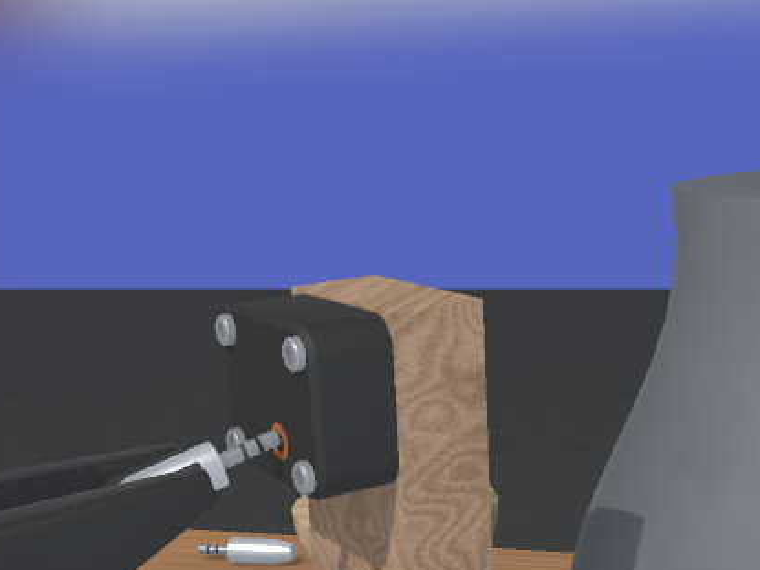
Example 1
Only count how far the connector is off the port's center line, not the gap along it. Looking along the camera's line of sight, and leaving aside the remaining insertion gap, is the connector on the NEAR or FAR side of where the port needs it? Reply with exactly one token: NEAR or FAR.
NEAR

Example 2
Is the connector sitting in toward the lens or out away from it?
in

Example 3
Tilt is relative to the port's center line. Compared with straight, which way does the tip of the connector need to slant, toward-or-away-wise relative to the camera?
Away from the camera

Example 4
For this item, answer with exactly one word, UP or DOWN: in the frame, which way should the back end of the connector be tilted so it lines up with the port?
UP

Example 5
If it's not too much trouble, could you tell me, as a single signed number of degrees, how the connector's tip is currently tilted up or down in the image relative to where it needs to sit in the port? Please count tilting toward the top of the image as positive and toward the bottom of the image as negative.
+13°

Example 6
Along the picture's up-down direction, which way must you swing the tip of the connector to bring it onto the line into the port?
Downward

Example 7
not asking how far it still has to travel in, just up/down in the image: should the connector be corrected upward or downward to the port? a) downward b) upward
a

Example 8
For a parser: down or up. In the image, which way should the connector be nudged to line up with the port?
down
